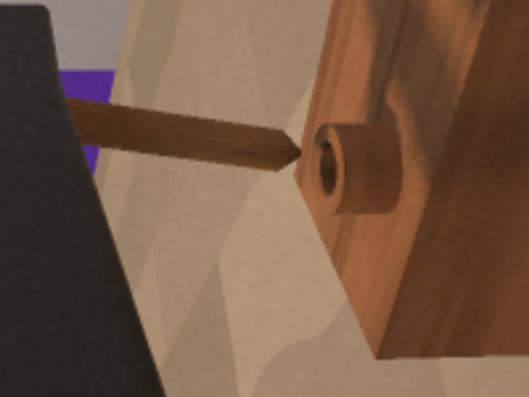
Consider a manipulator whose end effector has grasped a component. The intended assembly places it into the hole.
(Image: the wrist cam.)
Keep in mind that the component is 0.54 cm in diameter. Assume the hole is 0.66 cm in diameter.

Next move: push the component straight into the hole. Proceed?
No. Swing the component's tail end 7.8 degrees down in the image and 14.9 degrees away from the camera, pivoting on its tip. Move the component 2 mm down in the image and 2 mm towards the camera. Then guide it straight in.
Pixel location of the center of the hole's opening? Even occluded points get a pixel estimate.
(326, 169)
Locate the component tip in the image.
(299, 153)
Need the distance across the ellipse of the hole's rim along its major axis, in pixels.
52
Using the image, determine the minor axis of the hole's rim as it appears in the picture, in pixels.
19
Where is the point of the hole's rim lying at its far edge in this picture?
(317, 169)
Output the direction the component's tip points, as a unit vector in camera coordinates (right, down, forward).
[0.94, 0.14, 0.31]
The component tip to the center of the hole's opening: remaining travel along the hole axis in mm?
3 mm
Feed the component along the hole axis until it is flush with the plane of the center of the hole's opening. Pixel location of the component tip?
(319, 153)
